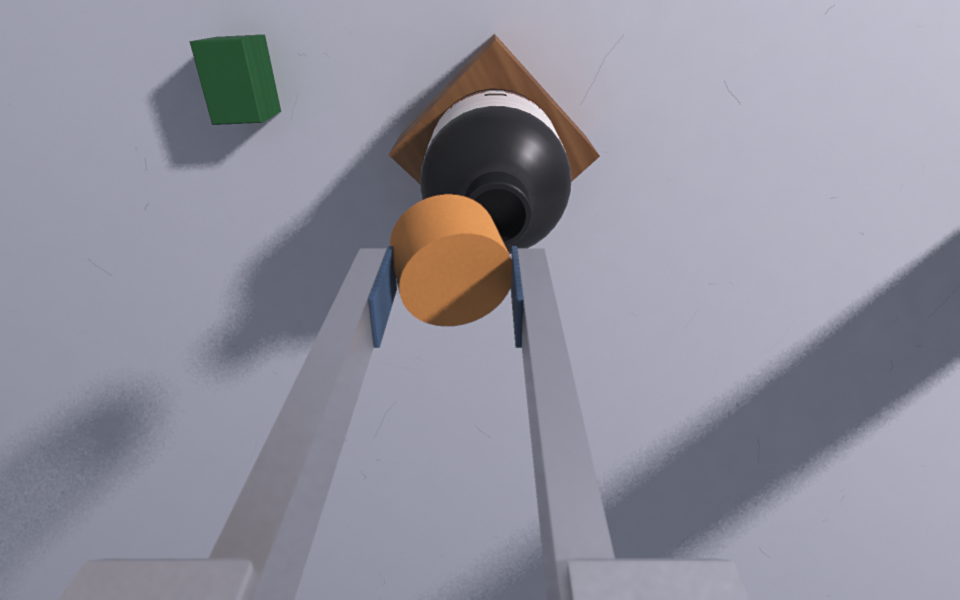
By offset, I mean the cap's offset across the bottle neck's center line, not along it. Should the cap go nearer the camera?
No
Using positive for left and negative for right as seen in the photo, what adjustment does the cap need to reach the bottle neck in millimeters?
-14 mm
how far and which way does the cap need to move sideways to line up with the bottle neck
14 mm right
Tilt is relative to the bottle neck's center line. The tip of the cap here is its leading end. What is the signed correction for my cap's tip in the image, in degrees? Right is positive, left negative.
15°
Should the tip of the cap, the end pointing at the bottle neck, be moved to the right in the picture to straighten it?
Yes
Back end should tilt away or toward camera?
toward
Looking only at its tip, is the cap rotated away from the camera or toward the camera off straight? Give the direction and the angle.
Toward the camera, 11°
